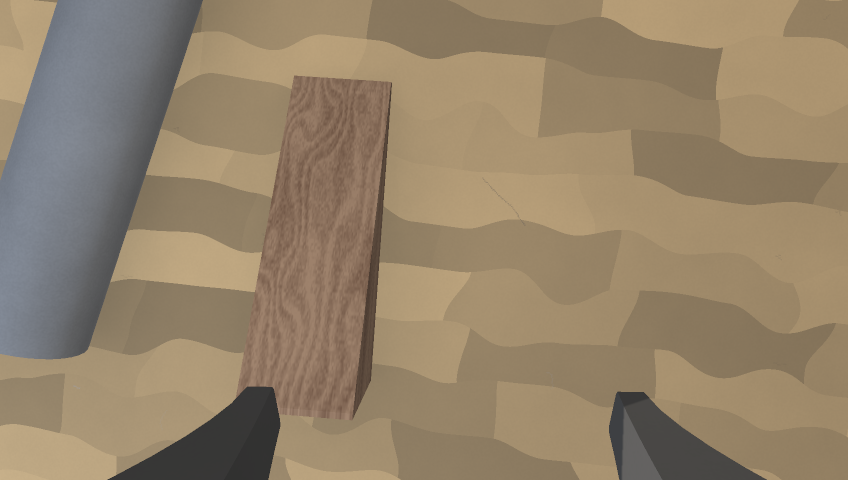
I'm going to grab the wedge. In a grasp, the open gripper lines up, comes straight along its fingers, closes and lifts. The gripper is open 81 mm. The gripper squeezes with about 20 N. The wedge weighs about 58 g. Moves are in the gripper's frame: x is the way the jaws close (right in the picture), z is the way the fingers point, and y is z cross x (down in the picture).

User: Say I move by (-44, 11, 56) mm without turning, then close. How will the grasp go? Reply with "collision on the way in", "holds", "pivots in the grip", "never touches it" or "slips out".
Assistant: holds
